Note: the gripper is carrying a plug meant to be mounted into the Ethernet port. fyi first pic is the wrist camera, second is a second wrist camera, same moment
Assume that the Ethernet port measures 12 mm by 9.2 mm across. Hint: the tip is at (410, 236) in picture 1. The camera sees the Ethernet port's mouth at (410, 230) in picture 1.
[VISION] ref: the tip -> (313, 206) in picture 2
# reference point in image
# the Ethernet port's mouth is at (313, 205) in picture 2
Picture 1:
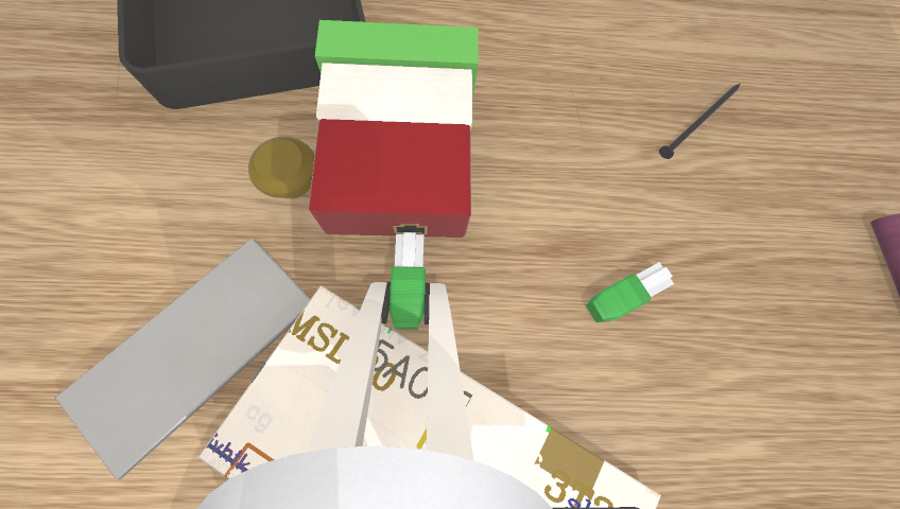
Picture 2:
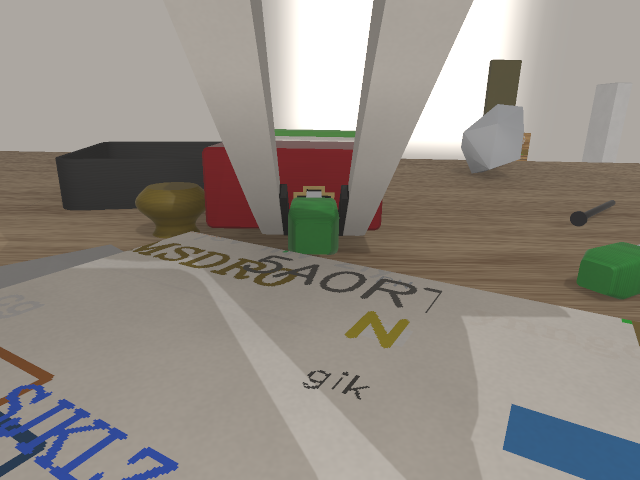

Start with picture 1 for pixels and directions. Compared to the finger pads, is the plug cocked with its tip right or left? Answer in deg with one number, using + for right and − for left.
0
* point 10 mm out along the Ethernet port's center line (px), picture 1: (409, 252)
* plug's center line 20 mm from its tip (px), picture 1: (408, 282)
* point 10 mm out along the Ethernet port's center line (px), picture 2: (313, 211)
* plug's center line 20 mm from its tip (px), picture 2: (313, 220)
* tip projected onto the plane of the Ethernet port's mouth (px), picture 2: (313, 205)
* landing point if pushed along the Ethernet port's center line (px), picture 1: (410, 229)
